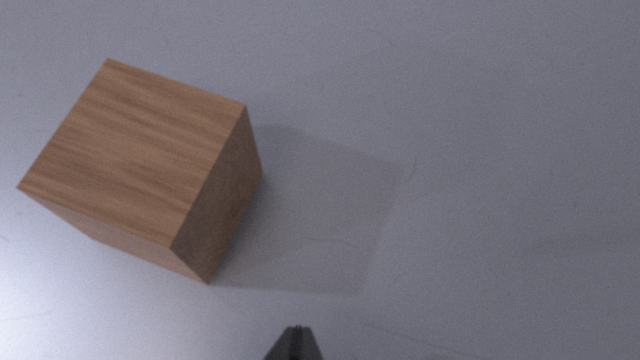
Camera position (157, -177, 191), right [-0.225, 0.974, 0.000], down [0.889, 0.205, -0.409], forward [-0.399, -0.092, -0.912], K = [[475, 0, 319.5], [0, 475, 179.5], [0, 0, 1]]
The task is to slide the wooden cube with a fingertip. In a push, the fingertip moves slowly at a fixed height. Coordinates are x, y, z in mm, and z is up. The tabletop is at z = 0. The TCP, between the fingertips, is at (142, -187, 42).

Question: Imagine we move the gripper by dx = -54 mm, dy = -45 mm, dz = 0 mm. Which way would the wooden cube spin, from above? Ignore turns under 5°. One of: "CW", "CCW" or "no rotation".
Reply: CCW

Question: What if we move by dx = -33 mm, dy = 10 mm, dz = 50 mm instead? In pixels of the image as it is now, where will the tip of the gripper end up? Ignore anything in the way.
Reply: (366, 175)

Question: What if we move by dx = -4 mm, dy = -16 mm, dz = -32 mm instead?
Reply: (261, 320)

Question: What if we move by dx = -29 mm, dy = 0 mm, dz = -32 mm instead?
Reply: (320, 266)

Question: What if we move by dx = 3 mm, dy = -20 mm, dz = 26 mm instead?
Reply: (215, 316)
